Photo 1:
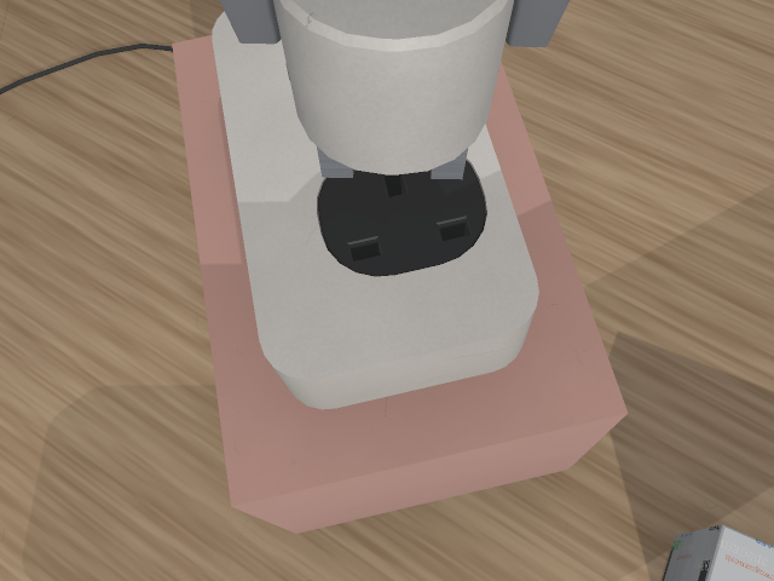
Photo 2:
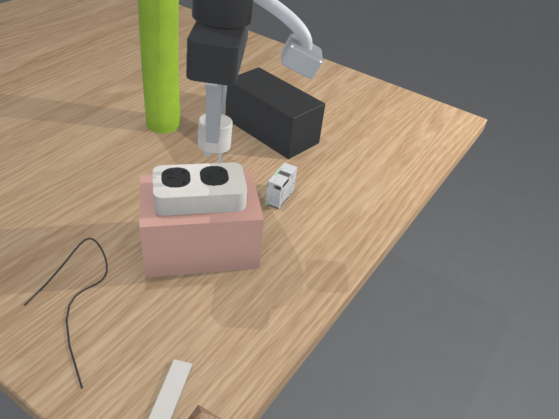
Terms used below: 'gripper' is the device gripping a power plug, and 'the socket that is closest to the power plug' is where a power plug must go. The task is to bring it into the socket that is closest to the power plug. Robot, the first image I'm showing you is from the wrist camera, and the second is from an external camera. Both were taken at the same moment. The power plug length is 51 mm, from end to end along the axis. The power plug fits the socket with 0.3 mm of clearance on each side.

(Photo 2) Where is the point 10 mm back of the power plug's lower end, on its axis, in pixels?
[213, 149]
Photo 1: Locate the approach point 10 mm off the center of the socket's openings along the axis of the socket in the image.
[398, 184]
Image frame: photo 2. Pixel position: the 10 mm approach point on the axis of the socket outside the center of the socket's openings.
[214, 169]
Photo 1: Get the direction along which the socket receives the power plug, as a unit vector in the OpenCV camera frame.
[0.06, 0.39, 0.92]
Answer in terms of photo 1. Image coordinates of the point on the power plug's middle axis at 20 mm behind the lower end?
[393, 69]
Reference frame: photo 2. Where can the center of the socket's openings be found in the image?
[214, 175]
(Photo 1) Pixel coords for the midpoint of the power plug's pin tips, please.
[393, 130]
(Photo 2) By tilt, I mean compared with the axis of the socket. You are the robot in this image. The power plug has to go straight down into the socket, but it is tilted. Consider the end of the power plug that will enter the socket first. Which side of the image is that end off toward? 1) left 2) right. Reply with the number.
1
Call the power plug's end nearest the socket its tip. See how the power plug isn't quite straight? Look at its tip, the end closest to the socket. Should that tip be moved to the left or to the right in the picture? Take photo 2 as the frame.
Right
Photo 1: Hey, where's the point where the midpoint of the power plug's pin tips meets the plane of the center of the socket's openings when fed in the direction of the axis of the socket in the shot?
[399, 201]
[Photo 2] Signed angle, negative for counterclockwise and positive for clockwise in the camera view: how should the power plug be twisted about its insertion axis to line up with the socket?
-13.6°
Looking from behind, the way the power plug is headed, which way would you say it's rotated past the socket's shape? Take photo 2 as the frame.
Clockwise.
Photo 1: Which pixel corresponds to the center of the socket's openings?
[400, 205]
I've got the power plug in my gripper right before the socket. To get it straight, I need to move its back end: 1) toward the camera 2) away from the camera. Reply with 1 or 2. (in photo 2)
1
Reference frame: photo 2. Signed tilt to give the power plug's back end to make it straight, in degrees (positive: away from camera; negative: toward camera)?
-3.1°
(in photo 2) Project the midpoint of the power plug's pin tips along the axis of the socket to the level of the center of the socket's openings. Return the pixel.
[213, 175]
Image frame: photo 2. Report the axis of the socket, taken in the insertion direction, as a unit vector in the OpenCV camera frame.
[-0.08, 0.74, 0.67]
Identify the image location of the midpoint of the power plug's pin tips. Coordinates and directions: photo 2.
[213, 156]
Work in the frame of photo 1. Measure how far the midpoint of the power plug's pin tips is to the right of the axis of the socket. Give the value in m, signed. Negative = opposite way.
-0.0002
